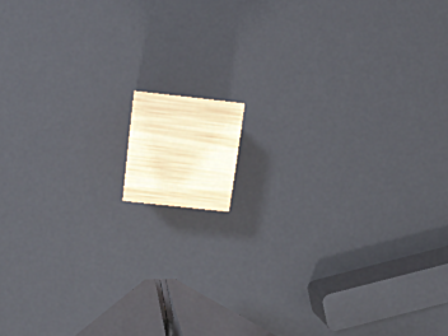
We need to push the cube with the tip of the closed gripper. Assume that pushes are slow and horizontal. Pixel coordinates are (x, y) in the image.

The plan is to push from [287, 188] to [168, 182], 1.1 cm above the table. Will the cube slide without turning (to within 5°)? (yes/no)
no
